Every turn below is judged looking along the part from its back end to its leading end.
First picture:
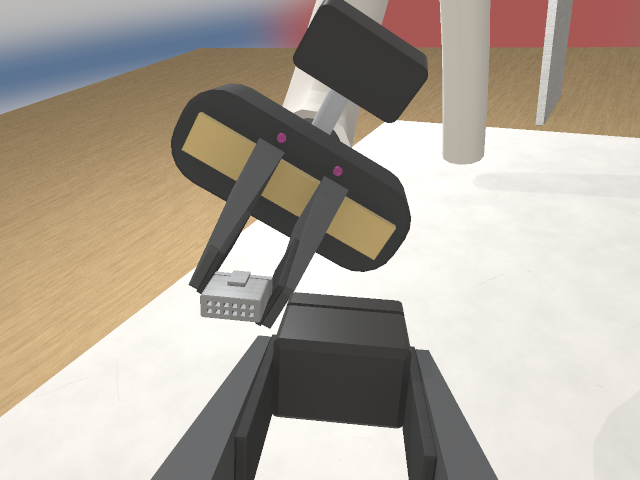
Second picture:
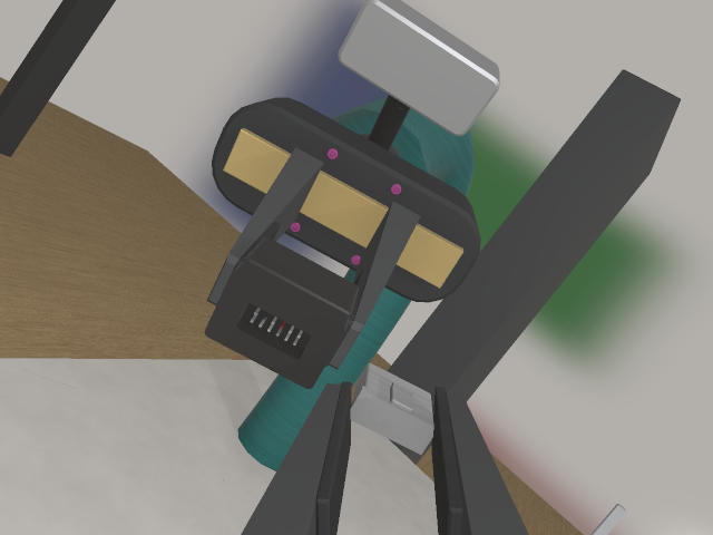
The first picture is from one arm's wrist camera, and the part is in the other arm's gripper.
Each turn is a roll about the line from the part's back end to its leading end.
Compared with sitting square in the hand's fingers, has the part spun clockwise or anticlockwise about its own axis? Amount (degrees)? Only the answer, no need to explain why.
Clockwise, 26 degrees
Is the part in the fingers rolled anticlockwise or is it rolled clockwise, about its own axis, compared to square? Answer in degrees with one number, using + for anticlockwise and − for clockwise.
-26
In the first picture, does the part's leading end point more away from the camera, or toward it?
Toward
